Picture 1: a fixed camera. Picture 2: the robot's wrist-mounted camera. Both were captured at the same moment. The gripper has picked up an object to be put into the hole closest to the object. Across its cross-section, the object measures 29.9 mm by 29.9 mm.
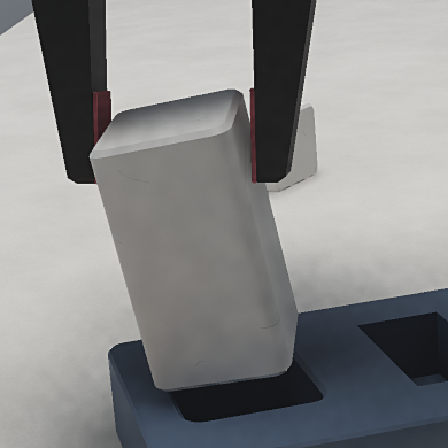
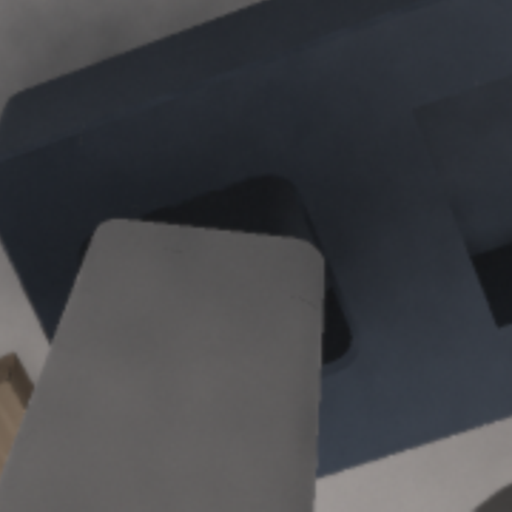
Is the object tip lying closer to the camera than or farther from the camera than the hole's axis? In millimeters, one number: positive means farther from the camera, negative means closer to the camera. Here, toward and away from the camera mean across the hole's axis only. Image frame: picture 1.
1.7
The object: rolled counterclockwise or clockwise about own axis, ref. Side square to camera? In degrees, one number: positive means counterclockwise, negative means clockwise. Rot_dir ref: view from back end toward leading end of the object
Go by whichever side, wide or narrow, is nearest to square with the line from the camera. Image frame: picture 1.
-13.4
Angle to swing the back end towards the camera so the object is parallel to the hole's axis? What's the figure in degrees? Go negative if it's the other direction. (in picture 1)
-2.3
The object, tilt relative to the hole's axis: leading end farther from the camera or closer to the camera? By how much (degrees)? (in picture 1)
Farther, 2.3 degrees
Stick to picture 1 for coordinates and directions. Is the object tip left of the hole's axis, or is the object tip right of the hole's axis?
Left
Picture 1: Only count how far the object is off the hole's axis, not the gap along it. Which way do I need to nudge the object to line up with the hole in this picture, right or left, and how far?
Right, 1.5 mm
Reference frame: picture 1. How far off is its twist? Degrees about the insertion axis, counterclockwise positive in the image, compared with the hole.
-22.3
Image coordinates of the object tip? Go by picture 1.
(229, 352)
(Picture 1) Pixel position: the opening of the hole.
(239, 379)
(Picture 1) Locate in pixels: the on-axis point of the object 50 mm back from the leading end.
(172, 140)
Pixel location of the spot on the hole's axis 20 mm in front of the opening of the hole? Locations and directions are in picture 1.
(231, 294)
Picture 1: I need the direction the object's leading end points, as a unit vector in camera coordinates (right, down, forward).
[0.26, 0.94, 0.24]
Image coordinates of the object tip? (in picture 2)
(207, 320)
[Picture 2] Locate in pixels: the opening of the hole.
(219, 302)
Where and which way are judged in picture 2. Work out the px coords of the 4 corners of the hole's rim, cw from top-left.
(75, 245), (283, 172), (361, 358), (159, 424)
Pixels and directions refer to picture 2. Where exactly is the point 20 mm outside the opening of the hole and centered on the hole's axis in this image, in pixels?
(224, 411)
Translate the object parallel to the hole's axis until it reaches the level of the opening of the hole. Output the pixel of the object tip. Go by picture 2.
(206, 292)
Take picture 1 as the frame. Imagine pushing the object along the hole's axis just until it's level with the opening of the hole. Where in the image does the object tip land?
(231, 376)
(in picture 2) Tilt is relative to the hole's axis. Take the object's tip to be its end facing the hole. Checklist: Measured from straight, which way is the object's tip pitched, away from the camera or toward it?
The tip is pitched 3.4° toward the camera.
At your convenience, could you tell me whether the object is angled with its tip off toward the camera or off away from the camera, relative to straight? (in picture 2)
Toward
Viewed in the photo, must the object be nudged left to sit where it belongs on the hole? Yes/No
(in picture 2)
No
